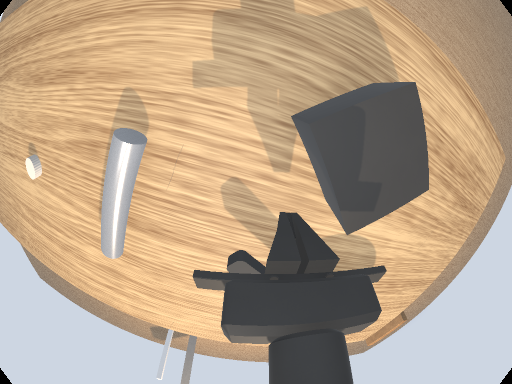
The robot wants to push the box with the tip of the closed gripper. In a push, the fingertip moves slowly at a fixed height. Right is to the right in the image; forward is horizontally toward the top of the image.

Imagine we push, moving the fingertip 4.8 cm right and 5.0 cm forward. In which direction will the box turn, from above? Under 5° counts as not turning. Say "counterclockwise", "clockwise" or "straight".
straight

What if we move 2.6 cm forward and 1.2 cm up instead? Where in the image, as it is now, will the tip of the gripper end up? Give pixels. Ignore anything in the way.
[292, 196]

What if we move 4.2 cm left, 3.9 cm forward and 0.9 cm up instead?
[234, 178]

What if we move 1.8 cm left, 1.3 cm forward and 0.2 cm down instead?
[266, 201]
